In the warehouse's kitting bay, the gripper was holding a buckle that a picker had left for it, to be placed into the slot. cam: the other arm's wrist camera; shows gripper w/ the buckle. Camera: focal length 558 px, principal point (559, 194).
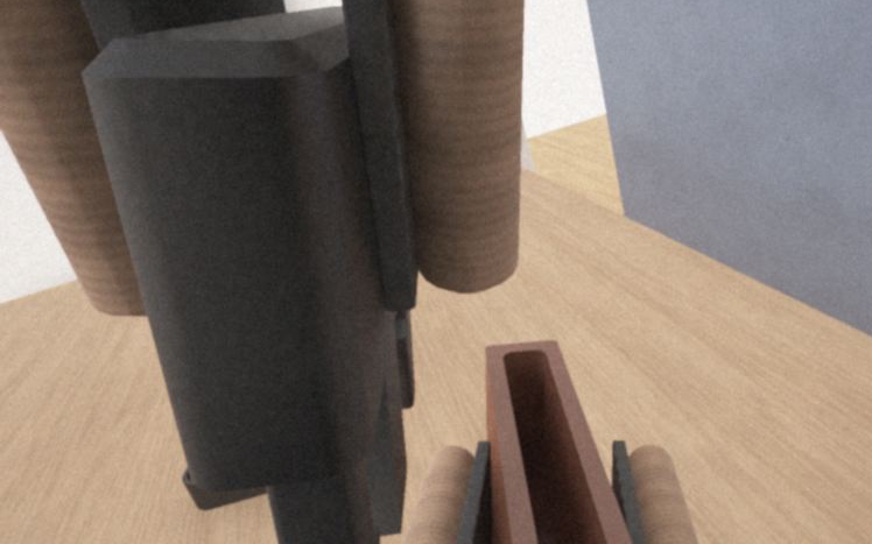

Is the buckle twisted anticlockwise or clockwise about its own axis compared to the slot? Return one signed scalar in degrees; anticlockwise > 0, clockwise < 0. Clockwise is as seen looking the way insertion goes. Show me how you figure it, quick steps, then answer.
Across its leading end, its midline runs from (353, 509) to (405, 503)
Matched to the slot, that would run from (352, 510) to (405, 502)
So it's rolled about 1° clockwise
Answer: -1

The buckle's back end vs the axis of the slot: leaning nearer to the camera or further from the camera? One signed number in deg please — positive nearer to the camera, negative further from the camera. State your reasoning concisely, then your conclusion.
If it were straight, the buckle would be seen about 46° from end-on
It's seen about 43° from end-on
Its back end leans 46 - 43 = 3° nearer to the camera, so its leading end points further from the camera
Answer: 3

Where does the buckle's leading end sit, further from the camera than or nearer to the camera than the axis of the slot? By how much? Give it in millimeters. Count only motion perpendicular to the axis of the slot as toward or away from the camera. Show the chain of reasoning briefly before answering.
Leading end at (379, 506), slot at (546, 441)
Gap along the axis ≈ 2.3 mm
Pushed straight in, it lands at (381, 527)
Its miss has a component of 66.9 px nearer to the camera
Scale that way ≈ 8.16 px/mm
Offset = 66.9 / 8.16 = 8.2 mm
Answer: 8.2 mm nearer

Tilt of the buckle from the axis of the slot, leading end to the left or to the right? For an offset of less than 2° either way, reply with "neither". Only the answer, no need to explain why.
neither

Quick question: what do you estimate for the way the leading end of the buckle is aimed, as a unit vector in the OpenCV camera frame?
[-0.02, 0.94, 0.34]

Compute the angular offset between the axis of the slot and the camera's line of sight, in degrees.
49

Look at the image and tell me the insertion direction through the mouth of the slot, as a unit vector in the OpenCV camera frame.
[-0.02, 0.96, 0.29]

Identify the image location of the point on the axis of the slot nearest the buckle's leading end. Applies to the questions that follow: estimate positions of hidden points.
(546, 423)
